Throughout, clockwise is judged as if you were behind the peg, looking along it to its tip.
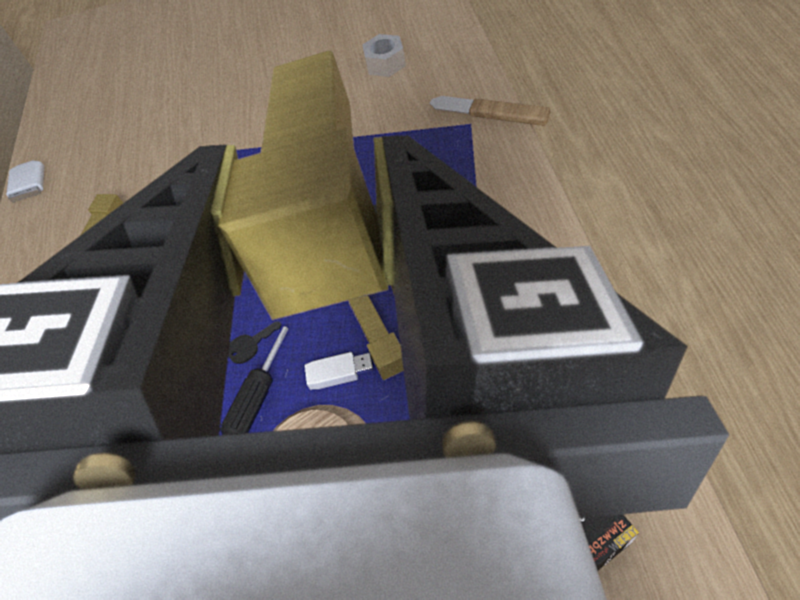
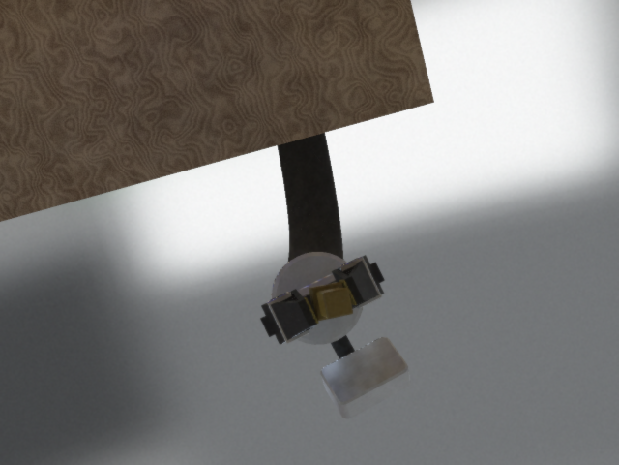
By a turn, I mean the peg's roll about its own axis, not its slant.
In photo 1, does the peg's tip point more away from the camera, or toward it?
Away

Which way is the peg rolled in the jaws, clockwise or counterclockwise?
Counterclockwise

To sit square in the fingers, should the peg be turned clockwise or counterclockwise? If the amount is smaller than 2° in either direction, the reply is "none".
Clockwise
